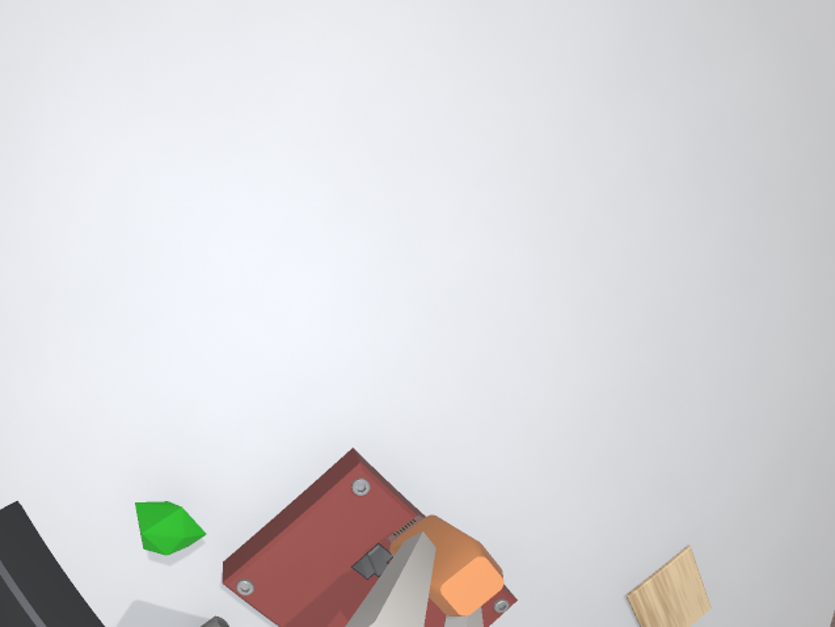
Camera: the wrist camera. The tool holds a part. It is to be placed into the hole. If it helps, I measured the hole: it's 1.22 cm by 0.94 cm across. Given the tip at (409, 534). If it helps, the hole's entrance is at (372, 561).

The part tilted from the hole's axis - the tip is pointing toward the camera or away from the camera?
away
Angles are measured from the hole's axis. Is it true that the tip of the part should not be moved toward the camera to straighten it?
No
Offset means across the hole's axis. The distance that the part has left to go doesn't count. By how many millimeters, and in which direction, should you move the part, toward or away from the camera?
17.2 mm away from the camera
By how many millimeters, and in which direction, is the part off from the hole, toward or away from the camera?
17.2 mm toward the camera
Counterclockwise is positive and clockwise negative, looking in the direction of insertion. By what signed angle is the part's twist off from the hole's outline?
-10°
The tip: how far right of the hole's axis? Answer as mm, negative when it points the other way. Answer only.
14.2
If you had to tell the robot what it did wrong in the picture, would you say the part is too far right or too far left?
I'd say it's too far right.
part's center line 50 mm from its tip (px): (468, 583)
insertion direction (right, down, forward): [-0.38, 0.03, 0.93]
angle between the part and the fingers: 28 deg
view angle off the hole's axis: 32 deg
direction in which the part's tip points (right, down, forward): [-0.37, 0.27, 0.89]
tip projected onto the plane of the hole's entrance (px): (392, 505)
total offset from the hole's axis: 22.3 mm
